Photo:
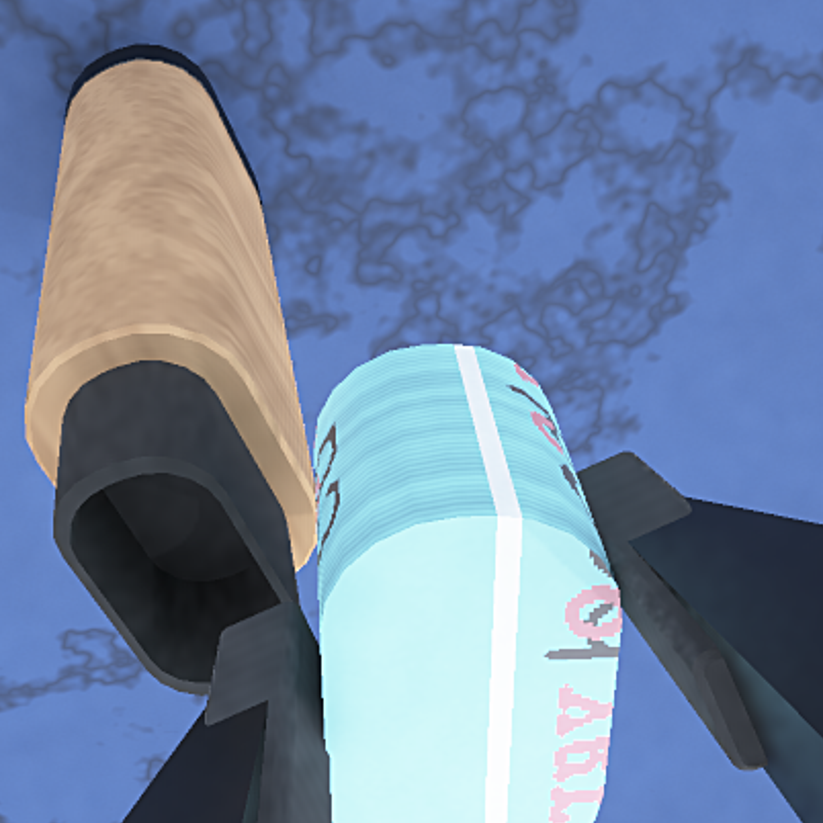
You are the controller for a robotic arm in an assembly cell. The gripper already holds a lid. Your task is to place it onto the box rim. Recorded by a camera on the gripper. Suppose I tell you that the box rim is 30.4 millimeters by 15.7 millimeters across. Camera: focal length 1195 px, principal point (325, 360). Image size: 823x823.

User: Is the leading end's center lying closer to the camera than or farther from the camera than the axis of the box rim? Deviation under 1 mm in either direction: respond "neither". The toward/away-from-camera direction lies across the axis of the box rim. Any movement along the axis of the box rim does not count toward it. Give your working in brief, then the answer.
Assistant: Leading end at (433, 518), box rim at (184, 585)
Gap along the axis ≈ 2.0 mm
Pushed straight on, it lands at (428, 504)
Its miss has a component of 37.0 px closer to the camera
Scale that way ≈ 8.33 px/mm
Offset = 37.0 / 8.33 = 4.4 mm
Answer: Closer
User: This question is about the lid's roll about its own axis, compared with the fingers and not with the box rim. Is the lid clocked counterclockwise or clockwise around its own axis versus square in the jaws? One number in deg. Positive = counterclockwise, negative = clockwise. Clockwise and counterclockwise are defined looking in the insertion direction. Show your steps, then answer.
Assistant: Across its leading end, its midline runs from (317, 523) to (548, 513)
Square in the fingers, that would run from (326, 556) to (543, 479)
So it's rolled about 21° clockwise
Answer: -21
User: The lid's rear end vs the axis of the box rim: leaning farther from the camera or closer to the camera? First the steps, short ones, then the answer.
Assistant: Leading end at (433, 518)
20 mm back along its center line: (461, 680)
If it were straight, that would be at (488, 693)
The difference has a component of 15.9 px closer to the camera
At about 9.17 px/mm, that's 15.9 / 9.17 = 1.7 mm
Its rear end leans asin(1.7 / 20) = 5° that way, so its leading end points farther from the camera
Answer: Closer
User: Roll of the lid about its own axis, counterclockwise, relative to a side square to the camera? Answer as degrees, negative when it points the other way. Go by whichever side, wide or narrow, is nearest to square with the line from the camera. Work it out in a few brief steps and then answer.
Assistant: Across its leading end, its midline runs from (317, 523) to (548, 513)
Square to the camera, that would run from (319, 537) to (548, 499)
So it's rolled about 9° clockwise
Answer: -9
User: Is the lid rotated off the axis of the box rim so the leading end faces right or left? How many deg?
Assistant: Right, 5 degrees
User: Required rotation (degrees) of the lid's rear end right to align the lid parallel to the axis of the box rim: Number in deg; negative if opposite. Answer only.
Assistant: 5
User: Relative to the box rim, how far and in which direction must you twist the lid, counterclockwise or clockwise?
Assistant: Twist it 20° counterclockwise.
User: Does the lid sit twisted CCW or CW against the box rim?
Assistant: It sits twisted 20° CW.
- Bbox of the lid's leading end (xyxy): [314, 342, 553, 669]
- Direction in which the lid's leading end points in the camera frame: [-0.03, -0.48, 0.88]
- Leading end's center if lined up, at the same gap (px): (185, 600)
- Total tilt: 7 degrees
